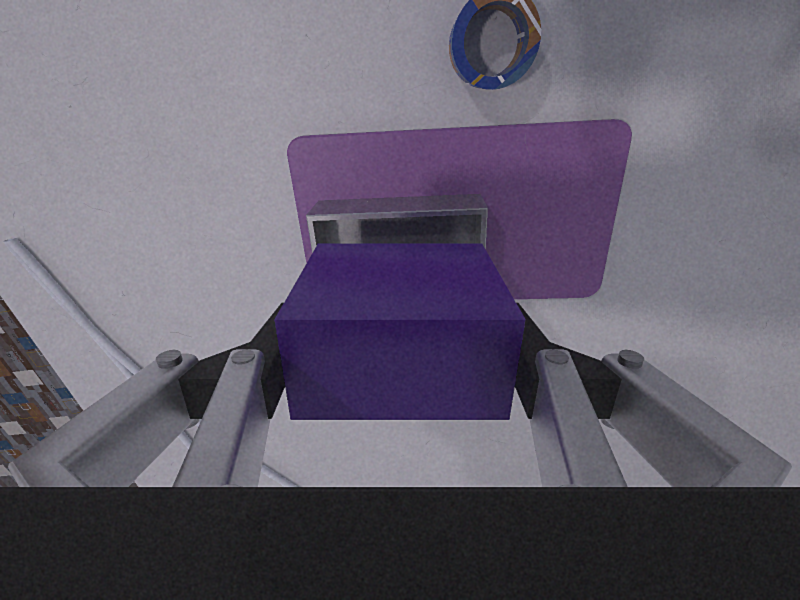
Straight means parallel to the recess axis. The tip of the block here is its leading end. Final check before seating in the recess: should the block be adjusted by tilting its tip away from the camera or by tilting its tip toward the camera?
It should be adjusted by tilting its tip 3° toward the camera.

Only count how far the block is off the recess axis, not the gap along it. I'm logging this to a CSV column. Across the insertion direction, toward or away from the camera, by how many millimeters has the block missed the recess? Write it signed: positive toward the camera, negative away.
-3.1

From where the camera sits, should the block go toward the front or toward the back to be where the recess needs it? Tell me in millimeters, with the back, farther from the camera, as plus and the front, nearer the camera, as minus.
-3.1 mm

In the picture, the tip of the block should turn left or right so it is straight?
right

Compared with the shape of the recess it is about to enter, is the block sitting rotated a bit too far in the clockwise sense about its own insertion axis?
Yes

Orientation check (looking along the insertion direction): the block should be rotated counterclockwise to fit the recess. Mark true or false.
True

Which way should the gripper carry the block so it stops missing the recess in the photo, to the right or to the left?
It should carry it to the left.

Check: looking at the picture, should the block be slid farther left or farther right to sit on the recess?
Farther left

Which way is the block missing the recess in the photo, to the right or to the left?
It's missing it to the right.
